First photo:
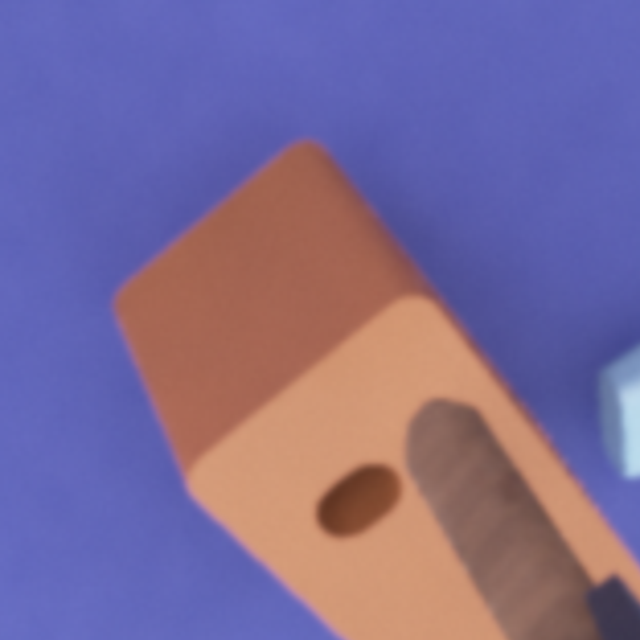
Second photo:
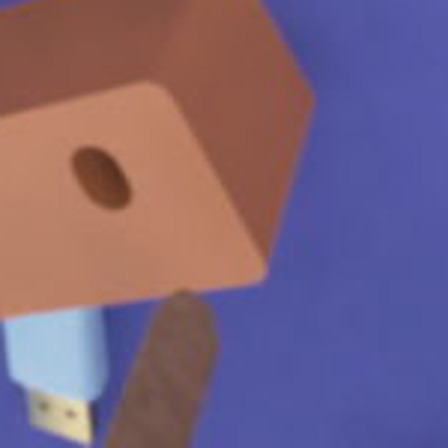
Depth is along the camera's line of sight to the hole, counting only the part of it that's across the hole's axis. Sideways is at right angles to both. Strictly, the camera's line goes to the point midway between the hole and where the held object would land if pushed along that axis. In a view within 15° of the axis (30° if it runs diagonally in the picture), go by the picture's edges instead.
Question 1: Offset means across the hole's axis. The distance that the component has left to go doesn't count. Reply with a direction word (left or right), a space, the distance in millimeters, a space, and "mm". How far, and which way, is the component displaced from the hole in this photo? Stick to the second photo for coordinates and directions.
right 17.1 mm

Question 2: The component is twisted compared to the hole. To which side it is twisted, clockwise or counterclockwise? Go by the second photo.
Counterclockwise
